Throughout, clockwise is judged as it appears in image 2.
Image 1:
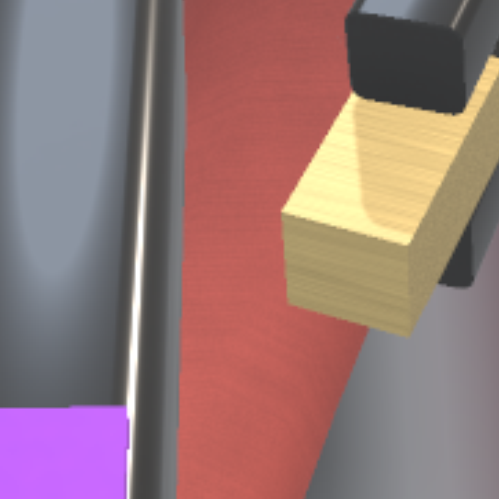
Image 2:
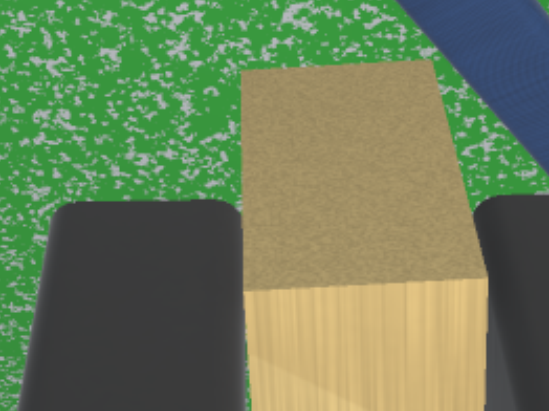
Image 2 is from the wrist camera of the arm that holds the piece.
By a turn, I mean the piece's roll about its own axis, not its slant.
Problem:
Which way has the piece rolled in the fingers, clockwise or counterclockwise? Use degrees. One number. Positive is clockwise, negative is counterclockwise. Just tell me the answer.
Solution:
-2
